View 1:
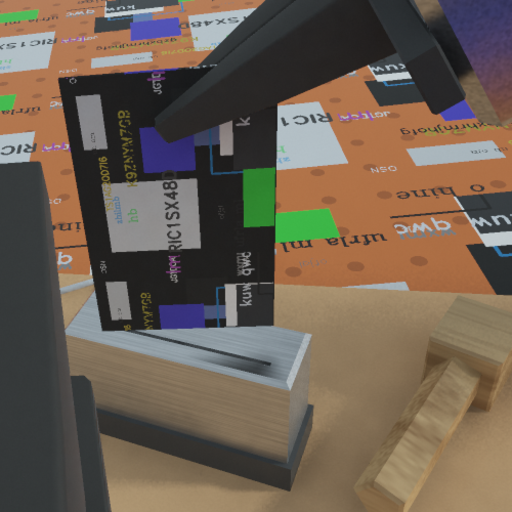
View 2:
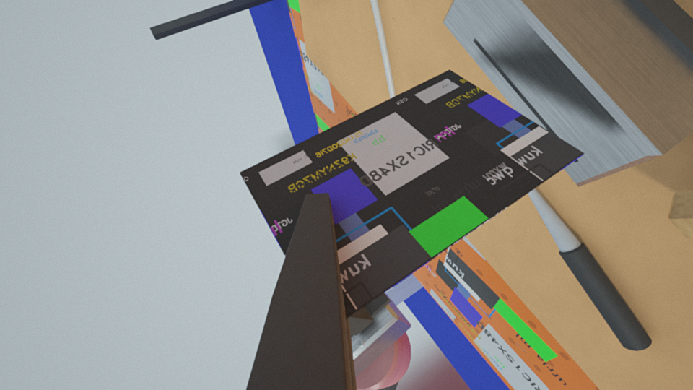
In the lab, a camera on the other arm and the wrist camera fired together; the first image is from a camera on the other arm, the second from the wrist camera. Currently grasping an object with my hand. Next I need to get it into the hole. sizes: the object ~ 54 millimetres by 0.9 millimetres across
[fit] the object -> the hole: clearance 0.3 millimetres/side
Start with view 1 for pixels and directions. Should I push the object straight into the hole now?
No. Roll the object 21 deg clockwise, as seen from its rear end. Then slide it straight in.
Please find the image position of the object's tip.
(186, 328)
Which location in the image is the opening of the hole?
(188, 344)
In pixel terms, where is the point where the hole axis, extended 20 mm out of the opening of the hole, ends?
(184, 297)
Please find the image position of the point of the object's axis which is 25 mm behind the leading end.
(181, 265)
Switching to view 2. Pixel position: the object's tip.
(507, 106)
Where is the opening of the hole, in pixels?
(522, 97)
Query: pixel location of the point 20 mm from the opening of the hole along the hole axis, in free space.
(479, 121)
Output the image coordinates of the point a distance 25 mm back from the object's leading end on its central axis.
(451, 138)
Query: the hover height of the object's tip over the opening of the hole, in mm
7 mm
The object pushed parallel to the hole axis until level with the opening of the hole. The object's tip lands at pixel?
(522, 97)
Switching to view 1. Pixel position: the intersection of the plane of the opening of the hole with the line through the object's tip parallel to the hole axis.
(187, 344)
